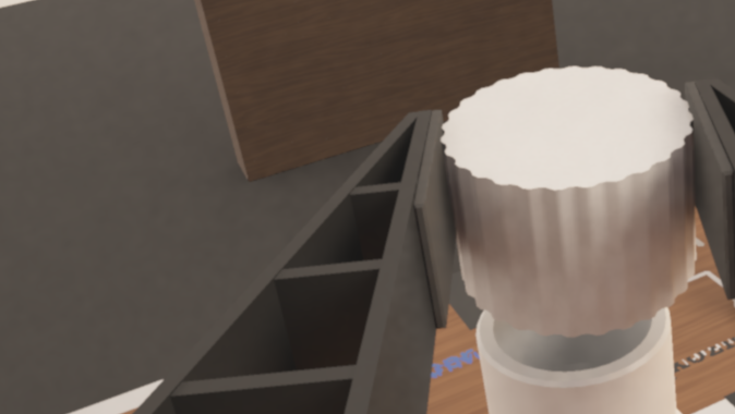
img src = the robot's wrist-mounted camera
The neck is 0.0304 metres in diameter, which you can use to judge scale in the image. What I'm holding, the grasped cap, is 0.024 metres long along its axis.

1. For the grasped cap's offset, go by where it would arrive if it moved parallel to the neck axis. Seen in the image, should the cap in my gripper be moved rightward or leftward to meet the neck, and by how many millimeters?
Leftward, 1.9 mm

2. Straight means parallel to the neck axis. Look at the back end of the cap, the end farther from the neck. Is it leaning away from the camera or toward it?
Toward it

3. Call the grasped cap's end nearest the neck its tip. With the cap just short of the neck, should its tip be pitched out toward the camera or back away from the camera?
Out toward the camera

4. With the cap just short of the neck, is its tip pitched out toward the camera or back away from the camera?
Back away from the camera
